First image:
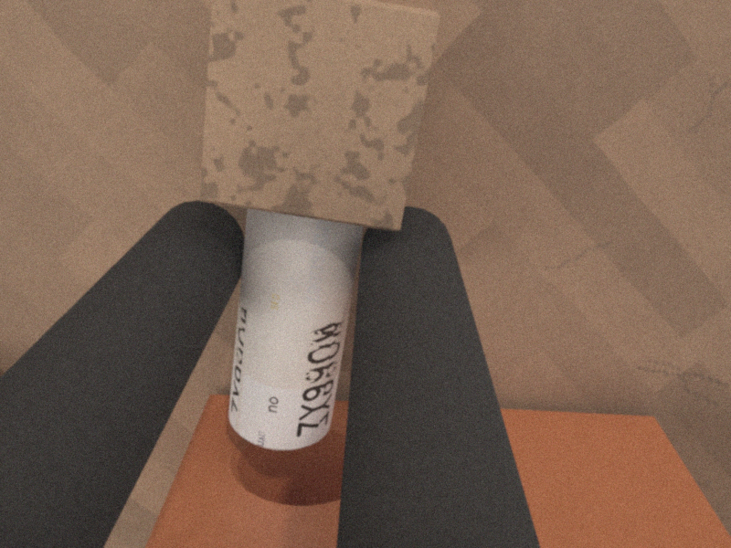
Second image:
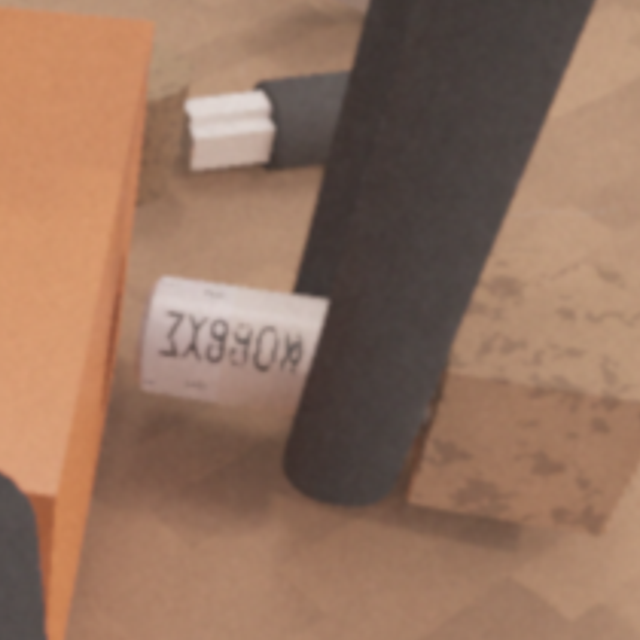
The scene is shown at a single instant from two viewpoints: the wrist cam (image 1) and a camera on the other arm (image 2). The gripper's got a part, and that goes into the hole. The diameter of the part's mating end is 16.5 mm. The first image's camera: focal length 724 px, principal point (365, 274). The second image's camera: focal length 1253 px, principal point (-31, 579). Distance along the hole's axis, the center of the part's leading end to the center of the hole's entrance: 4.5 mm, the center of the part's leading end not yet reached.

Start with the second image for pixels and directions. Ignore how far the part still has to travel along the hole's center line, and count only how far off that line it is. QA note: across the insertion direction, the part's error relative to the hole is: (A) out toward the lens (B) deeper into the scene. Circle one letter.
B
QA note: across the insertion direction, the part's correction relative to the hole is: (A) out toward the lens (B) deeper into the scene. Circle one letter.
A
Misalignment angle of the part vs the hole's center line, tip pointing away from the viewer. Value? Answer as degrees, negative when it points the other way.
7
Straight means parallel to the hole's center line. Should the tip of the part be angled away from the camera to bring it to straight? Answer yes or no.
no
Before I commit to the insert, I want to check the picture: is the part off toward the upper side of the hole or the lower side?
It's off toward the upper side in the picture.
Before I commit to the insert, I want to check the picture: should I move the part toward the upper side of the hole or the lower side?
Move it toward the lower side in the picture.
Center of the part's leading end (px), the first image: (279, 422)
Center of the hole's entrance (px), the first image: (303, 457)
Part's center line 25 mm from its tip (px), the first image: (297, 286)
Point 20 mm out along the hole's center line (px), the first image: (305, 346)
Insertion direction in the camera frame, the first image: [-0.04, 0.93, 0.37]
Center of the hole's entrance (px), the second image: (113, 333)
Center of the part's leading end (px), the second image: (145, 332)
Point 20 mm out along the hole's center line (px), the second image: (253, 351)
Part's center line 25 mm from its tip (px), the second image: (318, 359)
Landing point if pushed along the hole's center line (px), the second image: (115, 329)
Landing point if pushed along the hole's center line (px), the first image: (279, 445)
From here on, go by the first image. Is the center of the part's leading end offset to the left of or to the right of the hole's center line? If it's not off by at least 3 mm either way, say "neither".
Left
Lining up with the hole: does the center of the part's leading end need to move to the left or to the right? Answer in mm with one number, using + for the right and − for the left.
4
